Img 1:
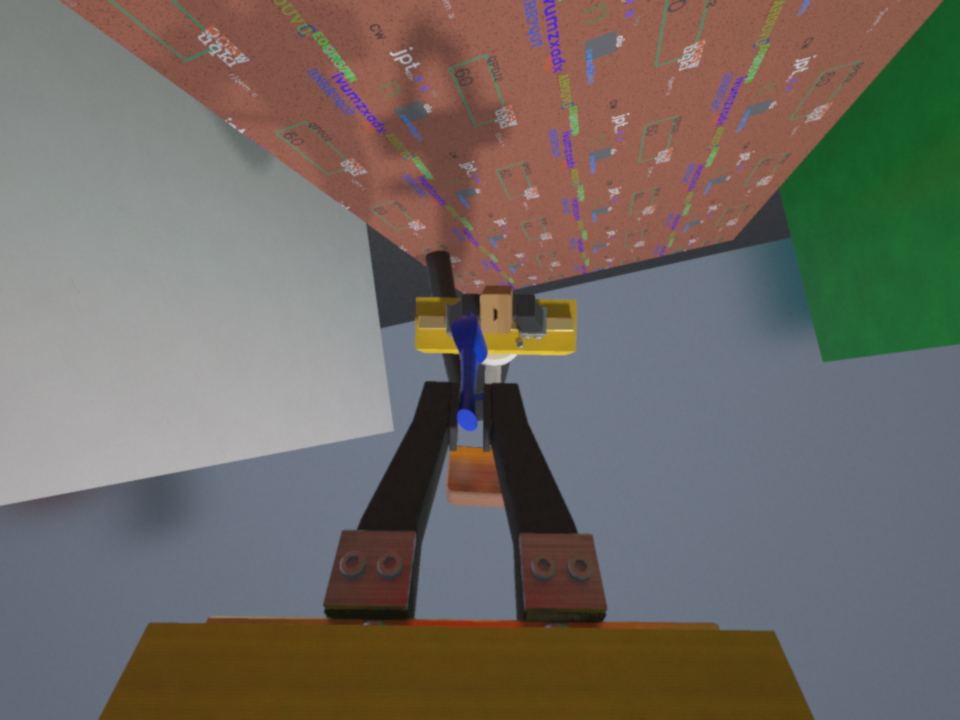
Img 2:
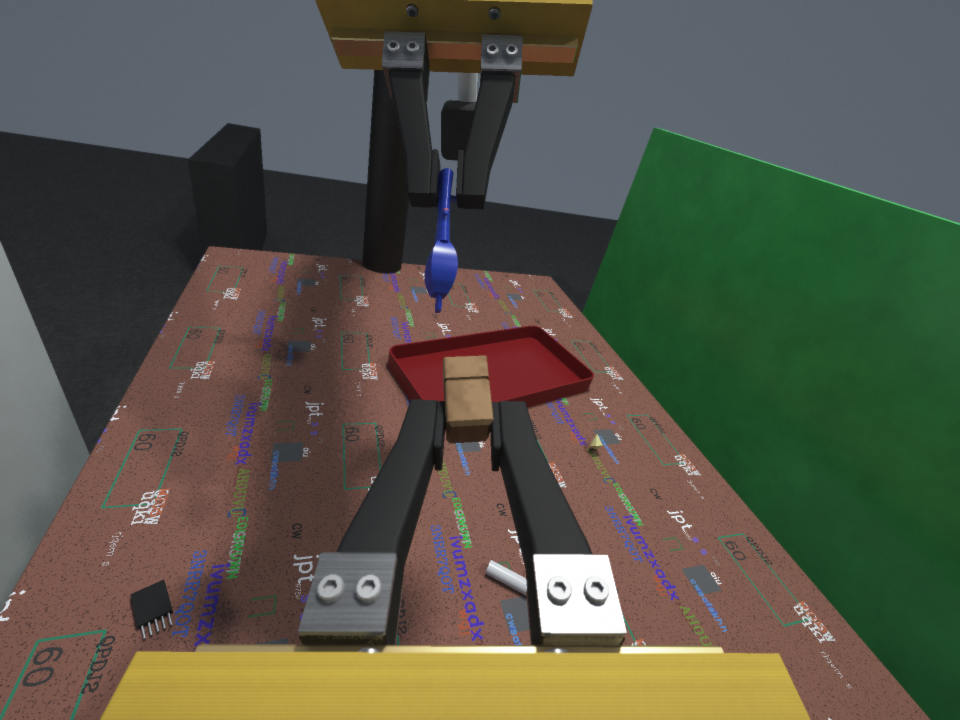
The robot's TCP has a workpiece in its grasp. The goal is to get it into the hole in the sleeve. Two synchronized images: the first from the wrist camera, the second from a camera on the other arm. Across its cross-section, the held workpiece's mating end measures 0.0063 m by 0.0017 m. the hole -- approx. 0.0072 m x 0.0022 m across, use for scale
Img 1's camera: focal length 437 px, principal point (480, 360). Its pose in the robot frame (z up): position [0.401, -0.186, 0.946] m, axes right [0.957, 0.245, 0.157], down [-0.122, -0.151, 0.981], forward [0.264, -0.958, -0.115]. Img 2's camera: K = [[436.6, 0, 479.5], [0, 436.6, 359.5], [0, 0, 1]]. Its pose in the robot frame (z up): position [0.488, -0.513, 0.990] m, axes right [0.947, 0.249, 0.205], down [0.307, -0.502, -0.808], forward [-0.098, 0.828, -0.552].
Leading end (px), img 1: (470, 315)
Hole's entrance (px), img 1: (495, 314)
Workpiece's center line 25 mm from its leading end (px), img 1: (469, 352)
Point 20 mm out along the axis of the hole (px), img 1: (491, 325)
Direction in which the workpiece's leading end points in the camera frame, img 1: [0.00, -0.65, 0.76]
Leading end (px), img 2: (438, 311)
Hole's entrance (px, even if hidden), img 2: (463, 369)
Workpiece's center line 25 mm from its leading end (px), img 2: (441, 252)
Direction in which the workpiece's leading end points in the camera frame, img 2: [-0.04, 0.99, -0.15]
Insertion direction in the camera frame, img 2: [0.09, 0.88, -0.47]
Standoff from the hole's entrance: 30.6 mm
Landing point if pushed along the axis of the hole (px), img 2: (441, 380)
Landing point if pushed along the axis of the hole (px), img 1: (479, 298)

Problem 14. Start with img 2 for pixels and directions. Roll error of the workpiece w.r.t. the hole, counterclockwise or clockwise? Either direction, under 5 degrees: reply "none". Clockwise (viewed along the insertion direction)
Counterclockwise

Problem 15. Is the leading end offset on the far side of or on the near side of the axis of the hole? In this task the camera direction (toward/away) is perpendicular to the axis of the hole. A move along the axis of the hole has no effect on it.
Far side

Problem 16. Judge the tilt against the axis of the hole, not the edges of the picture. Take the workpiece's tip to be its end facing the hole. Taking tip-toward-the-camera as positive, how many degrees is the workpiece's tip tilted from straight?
-19.7 degrees

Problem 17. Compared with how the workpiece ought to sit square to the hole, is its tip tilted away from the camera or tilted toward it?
Away from the camera

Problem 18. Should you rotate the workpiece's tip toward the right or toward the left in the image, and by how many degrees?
Toward the right, 6.4°

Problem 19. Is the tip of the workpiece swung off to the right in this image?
No.

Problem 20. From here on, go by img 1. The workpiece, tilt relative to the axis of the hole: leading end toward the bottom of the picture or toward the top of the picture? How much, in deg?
19.6 degrees up
